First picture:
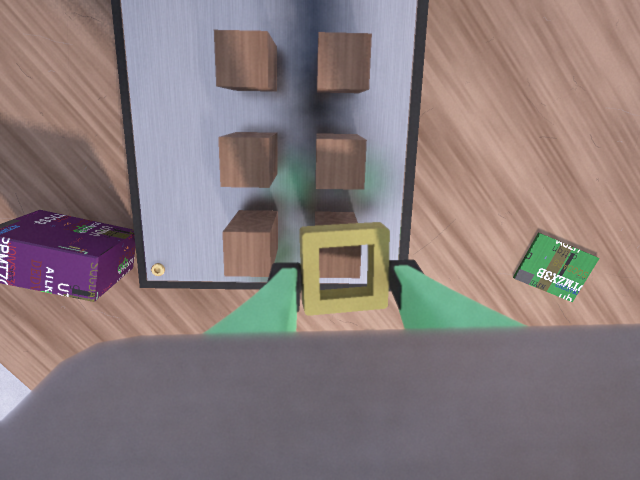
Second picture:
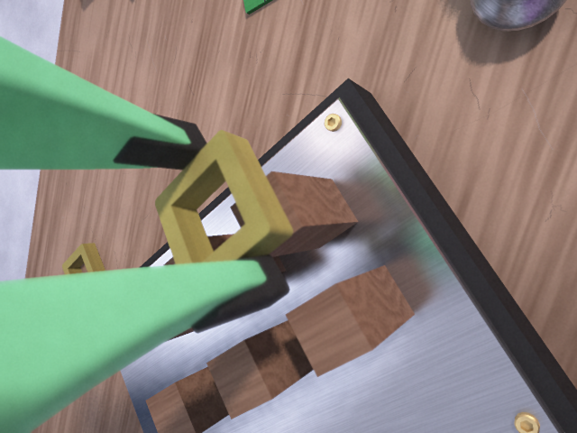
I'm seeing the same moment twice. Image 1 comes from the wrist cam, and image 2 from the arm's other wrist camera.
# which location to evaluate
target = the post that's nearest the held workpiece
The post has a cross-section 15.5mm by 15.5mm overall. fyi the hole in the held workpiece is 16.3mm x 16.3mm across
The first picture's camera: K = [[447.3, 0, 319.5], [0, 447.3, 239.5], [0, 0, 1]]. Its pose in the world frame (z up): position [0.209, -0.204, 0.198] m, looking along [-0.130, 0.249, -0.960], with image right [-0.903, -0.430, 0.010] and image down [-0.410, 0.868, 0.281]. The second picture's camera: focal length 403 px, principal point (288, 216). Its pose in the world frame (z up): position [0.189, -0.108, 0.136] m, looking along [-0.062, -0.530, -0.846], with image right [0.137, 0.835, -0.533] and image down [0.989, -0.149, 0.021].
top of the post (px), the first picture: (337, 256)
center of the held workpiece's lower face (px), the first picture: (341, 263)
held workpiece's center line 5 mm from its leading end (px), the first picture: (345, 269)
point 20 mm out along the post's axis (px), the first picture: (341, 278)
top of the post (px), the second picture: (264, 216)
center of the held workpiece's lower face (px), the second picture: (230, 217)
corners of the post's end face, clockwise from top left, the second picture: (229, 207), (271, 171), (302, 226), (257, 259)
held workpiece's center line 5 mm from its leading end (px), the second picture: (213, 215)
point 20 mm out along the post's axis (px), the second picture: (205, 218)
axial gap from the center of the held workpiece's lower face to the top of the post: 11 mm
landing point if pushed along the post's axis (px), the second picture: (259, 216)
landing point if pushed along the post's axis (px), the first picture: (339, 253)
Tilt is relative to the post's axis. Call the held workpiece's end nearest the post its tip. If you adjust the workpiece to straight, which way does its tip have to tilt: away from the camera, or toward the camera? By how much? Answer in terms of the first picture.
Away from the camera, 2 degrees
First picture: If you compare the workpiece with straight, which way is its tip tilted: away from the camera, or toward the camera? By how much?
Toward the camera, 2 degrees
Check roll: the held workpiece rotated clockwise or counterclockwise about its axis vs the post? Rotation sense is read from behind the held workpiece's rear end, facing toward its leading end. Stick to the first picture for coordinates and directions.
counterclockwise
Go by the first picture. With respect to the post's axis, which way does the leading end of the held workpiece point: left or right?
left
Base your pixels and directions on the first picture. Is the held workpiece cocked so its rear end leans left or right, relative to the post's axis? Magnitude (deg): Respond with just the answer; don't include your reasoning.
right, 8°
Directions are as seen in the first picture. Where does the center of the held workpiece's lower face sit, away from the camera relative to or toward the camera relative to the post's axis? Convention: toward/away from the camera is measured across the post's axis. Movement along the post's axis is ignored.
toward
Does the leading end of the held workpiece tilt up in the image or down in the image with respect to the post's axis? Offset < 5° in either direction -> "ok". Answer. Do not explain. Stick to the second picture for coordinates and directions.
down
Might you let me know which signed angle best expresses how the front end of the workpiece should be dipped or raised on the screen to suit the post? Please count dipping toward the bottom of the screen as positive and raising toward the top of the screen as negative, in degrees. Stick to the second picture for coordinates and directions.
-7°
